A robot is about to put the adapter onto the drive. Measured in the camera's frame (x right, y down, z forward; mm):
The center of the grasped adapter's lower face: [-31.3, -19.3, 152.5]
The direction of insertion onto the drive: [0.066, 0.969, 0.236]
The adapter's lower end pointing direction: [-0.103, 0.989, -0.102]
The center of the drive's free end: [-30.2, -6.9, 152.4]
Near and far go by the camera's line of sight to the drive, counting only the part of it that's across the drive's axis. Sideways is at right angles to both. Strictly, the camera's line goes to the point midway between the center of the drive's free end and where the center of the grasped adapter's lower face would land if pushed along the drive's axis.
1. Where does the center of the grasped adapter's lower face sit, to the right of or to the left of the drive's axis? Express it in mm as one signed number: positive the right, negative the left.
0.3
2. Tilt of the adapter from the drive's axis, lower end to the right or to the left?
left
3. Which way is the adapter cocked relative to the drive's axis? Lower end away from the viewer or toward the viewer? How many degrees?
17.4° toward
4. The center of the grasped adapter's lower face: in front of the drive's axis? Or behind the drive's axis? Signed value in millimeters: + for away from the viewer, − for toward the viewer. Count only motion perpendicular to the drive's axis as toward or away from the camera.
3.0
